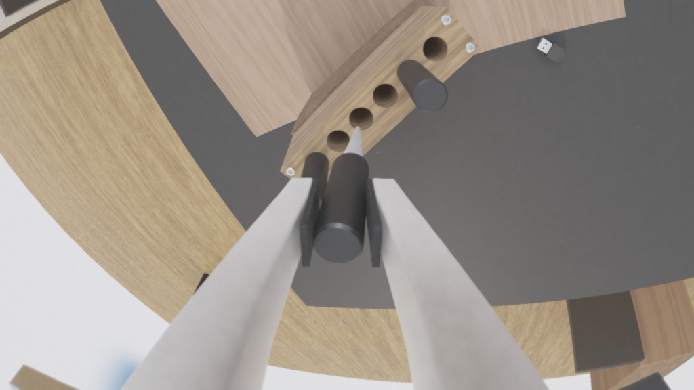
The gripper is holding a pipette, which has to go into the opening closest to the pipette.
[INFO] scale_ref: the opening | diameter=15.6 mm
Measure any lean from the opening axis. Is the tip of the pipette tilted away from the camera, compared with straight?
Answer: Yes
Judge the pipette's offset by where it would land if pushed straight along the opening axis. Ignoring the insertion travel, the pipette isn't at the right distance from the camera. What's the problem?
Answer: It's too far from the camera.
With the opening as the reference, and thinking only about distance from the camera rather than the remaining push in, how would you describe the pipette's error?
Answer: Further from the camera than the target
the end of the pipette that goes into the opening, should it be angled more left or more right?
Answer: left
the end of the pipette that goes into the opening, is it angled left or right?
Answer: right
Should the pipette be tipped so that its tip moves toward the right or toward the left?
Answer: Its tip should move toward the left.
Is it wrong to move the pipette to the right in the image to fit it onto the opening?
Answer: No
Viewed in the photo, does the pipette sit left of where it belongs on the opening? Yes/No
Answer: Yes
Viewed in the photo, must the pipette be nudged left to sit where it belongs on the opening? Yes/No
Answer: No
